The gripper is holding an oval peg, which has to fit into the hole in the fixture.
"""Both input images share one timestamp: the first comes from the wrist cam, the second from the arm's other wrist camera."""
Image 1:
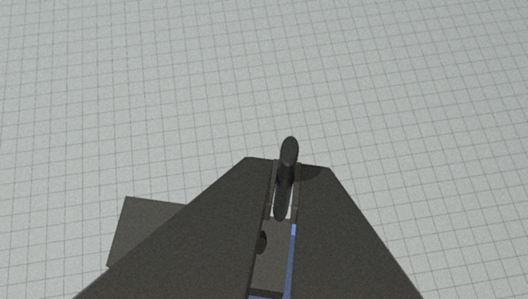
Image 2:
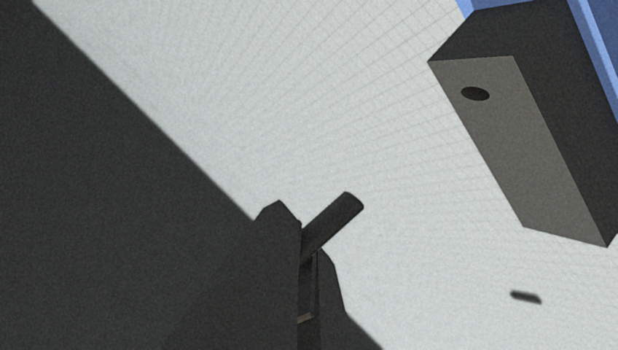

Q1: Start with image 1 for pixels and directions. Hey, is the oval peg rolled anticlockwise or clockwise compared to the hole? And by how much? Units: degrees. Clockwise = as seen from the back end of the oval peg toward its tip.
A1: 0°
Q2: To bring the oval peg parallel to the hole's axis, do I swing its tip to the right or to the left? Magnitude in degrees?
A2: right, 2°
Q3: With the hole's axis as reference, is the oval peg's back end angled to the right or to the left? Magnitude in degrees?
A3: right, 2°
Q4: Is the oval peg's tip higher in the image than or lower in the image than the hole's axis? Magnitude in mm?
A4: lower, 0.4 mm
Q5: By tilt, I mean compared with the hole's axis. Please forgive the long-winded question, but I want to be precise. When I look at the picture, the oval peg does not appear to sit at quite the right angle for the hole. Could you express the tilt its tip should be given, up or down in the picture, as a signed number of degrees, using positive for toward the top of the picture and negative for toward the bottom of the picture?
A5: +11°
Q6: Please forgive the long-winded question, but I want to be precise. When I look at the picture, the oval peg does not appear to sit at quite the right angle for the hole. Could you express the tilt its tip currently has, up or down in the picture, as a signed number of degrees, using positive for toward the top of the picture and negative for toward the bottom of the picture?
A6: -11°
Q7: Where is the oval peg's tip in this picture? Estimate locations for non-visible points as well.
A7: [280, 208]
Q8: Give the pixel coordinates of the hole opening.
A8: [260, 242]
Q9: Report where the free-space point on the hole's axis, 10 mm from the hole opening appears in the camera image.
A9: [260, 234]
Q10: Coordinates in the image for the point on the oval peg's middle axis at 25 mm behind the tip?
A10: [289, 153]
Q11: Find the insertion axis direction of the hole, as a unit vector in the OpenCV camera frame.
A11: [-0.01, 0.42, 0.91]
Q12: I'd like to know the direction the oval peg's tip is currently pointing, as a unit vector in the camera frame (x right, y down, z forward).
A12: [-0.05, 0.58, 0.81]
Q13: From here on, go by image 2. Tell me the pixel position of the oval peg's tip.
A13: [355, 198]
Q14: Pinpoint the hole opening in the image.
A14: [474, 93]
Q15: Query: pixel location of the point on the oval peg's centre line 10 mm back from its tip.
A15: [319, 230]
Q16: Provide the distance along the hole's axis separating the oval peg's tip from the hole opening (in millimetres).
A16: 38.9 mm
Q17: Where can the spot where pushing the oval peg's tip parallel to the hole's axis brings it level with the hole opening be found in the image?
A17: [464, 76]
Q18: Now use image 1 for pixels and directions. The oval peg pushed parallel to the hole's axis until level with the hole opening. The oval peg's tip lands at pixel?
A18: [276, 243]
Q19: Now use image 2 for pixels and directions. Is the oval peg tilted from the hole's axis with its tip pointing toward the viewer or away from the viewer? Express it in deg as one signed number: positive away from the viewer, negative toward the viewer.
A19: -9
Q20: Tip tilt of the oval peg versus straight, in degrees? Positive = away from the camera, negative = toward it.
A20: -9°
